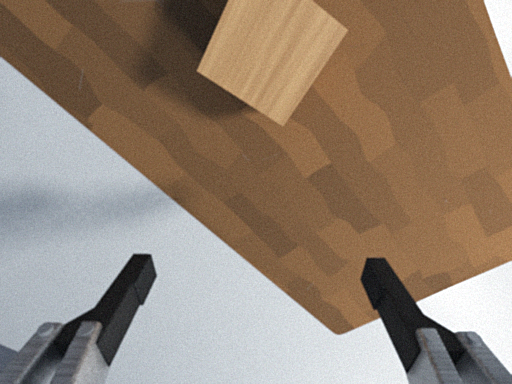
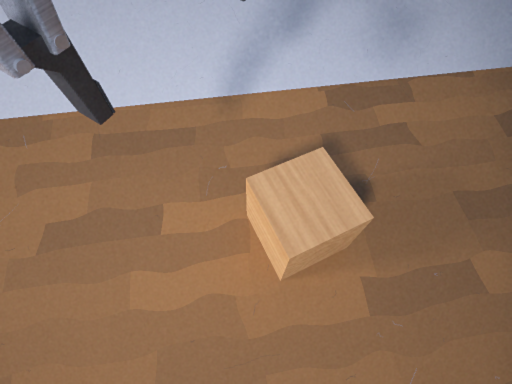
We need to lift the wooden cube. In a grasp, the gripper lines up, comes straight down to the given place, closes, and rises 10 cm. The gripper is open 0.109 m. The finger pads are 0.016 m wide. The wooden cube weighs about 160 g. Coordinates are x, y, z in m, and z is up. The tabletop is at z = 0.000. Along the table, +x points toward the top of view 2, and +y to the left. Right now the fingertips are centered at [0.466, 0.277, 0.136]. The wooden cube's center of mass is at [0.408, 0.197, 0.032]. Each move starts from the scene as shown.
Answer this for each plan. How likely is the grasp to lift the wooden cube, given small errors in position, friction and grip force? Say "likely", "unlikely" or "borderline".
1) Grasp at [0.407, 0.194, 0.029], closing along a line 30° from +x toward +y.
likely
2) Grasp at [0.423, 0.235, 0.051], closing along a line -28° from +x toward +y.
unlikely
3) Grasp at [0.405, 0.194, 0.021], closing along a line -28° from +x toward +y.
likely
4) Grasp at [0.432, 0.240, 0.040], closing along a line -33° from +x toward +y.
unlikely
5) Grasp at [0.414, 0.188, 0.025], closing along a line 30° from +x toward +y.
likely
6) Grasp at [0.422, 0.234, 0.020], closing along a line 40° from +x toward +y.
unlikely
